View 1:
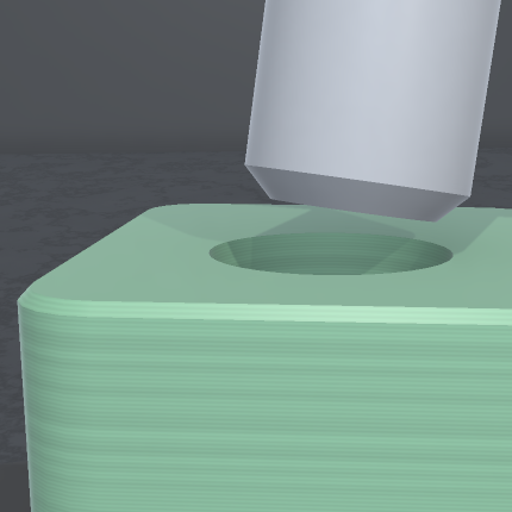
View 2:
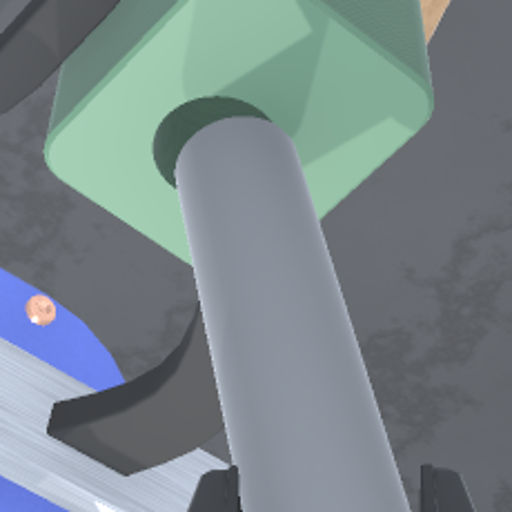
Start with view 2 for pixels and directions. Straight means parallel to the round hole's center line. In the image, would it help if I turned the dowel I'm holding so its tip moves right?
Yes
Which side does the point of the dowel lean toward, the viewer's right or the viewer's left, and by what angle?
The viewer's left, 10°
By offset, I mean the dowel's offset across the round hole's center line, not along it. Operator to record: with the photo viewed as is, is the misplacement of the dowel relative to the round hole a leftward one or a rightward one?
Rightward
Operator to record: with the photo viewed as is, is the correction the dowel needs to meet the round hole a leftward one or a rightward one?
Leftward
